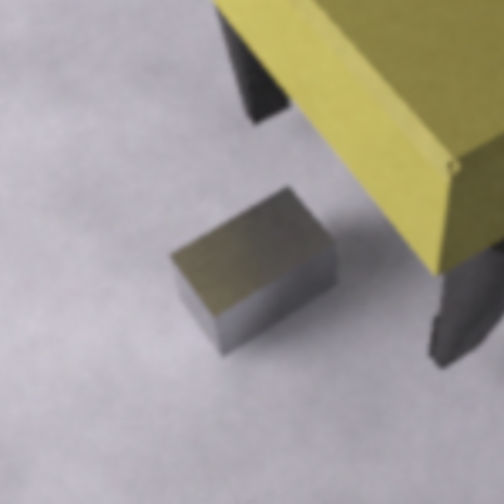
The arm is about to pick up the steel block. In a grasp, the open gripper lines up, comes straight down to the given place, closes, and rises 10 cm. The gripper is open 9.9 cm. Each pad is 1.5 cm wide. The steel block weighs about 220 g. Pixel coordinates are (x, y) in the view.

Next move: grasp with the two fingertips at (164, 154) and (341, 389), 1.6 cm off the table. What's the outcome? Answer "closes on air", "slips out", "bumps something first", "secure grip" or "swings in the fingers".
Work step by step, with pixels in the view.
Way in: clear.
The fingers overlap it by 0.9 cm from their tips.
Width at the pads: 2.5 cm
Once gripped, the pads press on it head-on.
Weight: about 220 g
Center of mass: (255, 270), 0.2 cm horizontally from the middle of where it's gripped
The pads can hold that.
Answer: secure grip
